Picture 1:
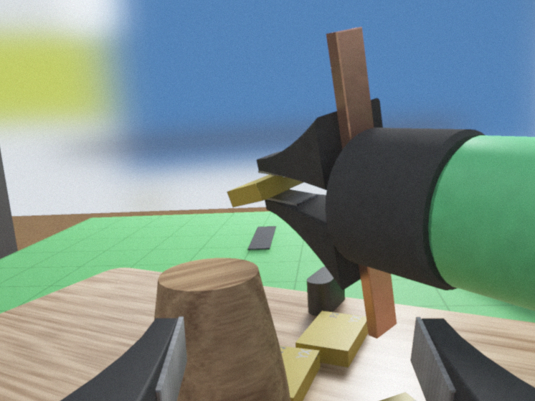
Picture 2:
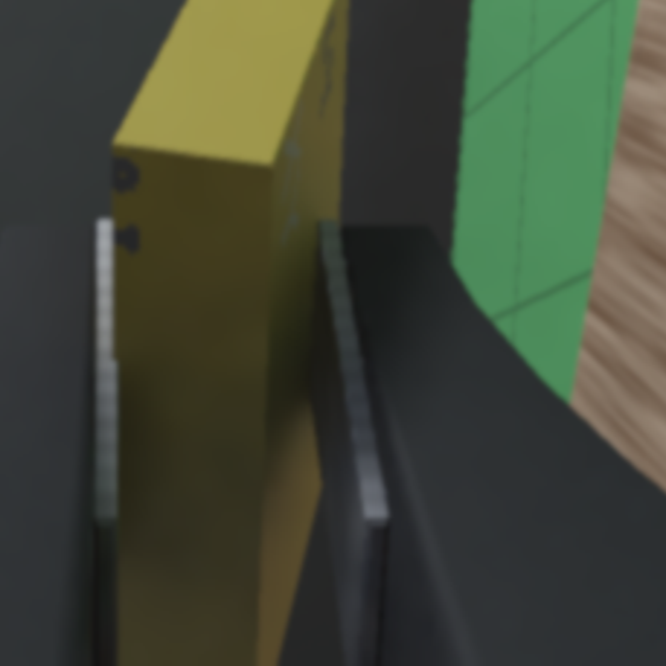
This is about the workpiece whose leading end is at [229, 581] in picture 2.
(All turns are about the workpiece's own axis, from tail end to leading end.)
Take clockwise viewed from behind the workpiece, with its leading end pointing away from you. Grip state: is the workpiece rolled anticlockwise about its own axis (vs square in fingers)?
no
